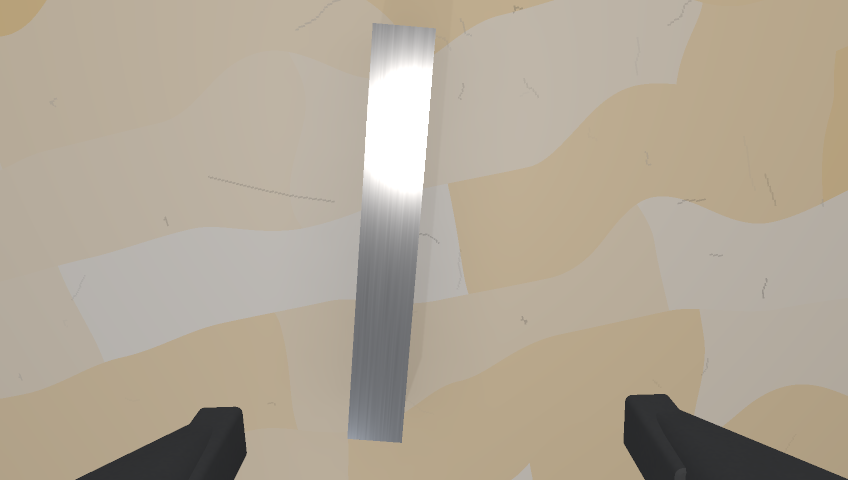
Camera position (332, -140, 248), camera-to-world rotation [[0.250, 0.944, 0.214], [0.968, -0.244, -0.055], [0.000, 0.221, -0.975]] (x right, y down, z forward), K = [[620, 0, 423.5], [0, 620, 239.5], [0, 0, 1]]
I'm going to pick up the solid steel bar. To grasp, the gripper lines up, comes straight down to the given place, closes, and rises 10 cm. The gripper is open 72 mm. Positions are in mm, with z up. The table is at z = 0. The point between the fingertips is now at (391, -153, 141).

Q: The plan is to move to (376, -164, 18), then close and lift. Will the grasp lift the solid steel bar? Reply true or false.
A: true
